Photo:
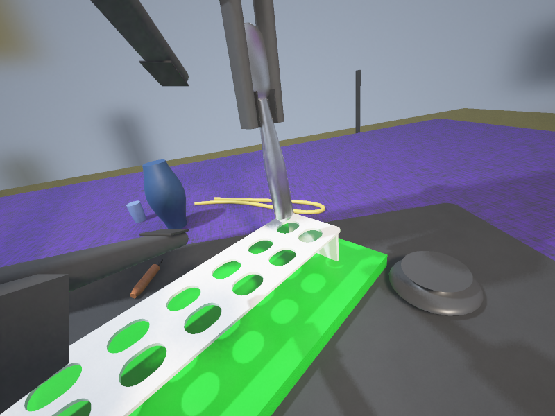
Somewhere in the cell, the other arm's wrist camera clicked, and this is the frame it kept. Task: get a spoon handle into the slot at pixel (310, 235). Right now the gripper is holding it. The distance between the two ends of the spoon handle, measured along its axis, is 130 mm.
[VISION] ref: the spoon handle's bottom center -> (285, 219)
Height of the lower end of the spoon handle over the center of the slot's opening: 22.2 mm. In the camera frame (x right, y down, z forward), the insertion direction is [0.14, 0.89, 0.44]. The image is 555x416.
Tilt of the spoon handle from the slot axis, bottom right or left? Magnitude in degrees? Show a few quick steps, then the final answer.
Bottom at (285, 219)
50 mm back along its center line: (273, 158)
If it were straight, that would be at (276, 158)
The difference has a component of 3.0 px left
At about 1.4 px/mm, that's 3.0 / 1.4 = 2.1 mm
Its top leans asin(2.1 / 50) = 2° that way, so its bottom points right
So: 2 deg right

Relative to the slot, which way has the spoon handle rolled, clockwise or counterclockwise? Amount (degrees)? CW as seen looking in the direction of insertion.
6 deg clockwise

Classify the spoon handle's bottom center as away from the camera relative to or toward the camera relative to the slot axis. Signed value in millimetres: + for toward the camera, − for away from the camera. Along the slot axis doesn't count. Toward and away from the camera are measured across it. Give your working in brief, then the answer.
Bottom at (285, 219), slot at (310, 235)
Gap along the axis ≈ 22.2 mm
Pushed straight in, it lands at (288, 241)
Its miss has a component of 4.4 px toward the camera
Scale that way ≈ 0.66 px/mm
Offset = 4.4 / 0.66 = 6.7 mm
So: +6.7

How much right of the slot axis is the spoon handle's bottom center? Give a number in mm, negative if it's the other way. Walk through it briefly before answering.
Bottom at (285, 219), slot at (310, 235)
Gap along the axis ≈ 22.2 mm
Pushed straight in, it lands at (288, 241)
Its miss has a component of 22.1 px left
Scale that way ≈ 1.17 px/mm
Offset = 22.1 / 1.17 = 18.9 mm
So: -18.9

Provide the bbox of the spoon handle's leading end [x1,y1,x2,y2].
[279, 216, 290, 222]

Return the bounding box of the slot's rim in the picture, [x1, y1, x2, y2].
[297, 228, 322, 242]

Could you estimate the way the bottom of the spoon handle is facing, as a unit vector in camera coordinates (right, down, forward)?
[0.18, 0.88, 0.43]

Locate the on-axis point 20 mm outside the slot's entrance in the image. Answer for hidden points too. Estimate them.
(308, 214)

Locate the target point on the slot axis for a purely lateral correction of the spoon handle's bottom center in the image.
(307, 212)
